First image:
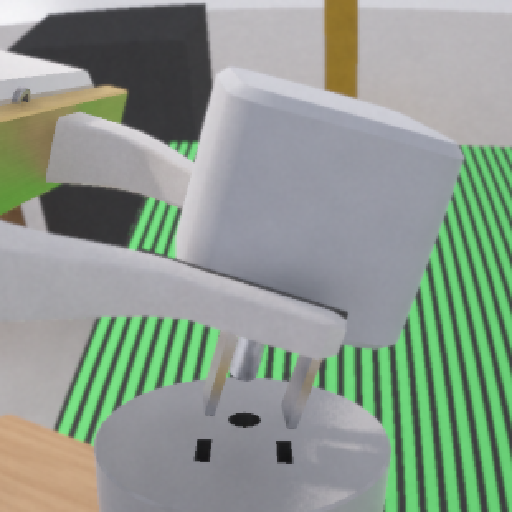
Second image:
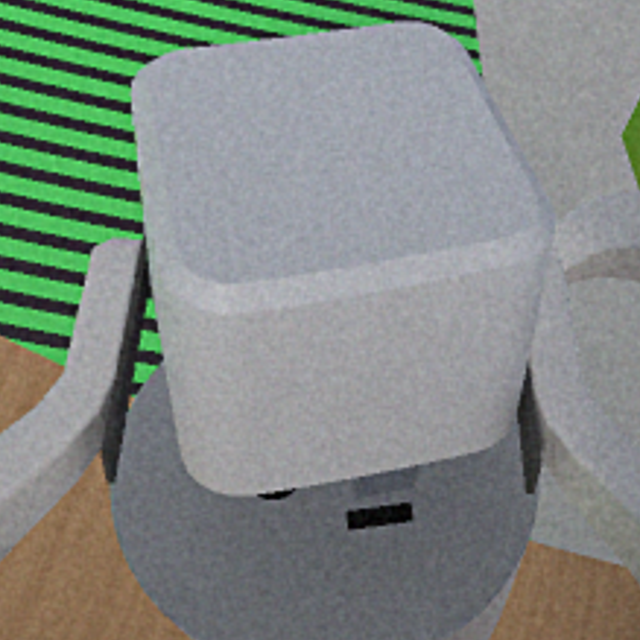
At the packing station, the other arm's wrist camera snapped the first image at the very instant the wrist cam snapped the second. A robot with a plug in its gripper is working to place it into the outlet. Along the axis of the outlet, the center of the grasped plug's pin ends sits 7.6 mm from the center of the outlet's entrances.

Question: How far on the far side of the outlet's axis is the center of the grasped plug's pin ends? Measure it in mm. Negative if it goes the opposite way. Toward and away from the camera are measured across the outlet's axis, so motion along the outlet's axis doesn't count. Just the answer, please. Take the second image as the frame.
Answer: 0
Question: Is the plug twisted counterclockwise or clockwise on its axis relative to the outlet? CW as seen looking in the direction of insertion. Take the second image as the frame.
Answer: Counterclockwise
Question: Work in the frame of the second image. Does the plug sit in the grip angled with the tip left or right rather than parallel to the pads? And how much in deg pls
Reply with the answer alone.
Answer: 0.0 degrees
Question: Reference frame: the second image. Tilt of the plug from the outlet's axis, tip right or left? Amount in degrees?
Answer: Left, 7.6 degrees
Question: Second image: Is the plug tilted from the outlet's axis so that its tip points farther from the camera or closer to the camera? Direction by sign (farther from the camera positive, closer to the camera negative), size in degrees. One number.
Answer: -13.7
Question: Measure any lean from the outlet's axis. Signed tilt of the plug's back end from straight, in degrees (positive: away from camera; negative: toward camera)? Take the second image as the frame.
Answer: +13.7°
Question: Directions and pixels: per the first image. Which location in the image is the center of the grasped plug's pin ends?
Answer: [245, 394]
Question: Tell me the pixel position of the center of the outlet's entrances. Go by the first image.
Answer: [244, 436]
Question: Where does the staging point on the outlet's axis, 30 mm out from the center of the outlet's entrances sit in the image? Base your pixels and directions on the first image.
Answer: [247, 257]
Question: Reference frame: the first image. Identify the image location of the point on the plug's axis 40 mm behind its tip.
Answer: [320, 152]
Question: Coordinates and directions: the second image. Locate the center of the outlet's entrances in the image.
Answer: [326, 471]
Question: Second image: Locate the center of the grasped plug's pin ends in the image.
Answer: [321, 452]
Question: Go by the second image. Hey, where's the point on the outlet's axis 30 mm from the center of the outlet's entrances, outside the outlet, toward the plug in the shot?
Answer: [305, 380]
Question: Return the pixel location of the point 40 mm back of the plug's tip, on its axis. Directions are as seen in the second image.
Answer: [328, 202]
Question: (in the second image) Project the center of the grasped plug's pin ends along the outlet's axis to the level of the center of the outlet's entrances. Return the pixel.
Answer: [326, 471]
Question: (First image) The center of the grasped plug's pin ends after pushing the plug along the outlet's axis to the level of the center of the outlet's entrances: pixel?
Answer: [244, 435]
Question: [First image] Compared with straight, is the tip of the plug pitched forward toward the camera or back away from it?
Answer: The tip is pitched back away from the camera.
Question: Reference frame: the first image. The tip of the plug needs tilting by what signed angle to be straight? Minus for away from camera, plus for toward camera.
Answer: +6.5°
